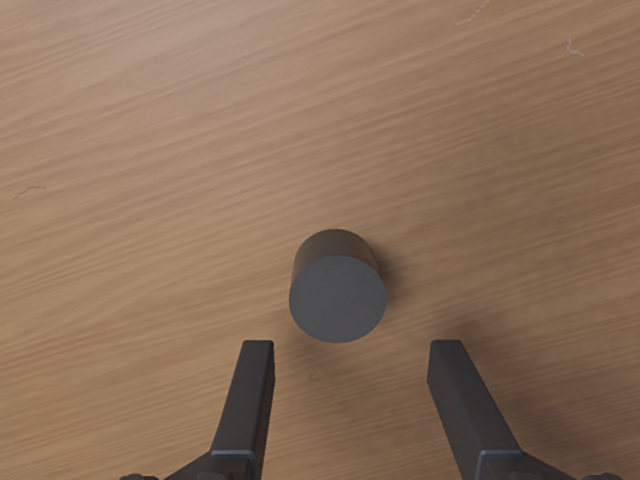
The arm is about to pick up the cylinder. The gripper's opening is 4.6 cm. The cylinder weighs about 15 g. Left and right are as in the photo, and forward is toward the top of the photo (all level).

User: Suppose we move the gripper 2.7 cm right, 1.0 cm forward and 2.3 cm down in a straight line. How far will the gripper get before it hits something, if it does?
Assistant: About 1.0 cm
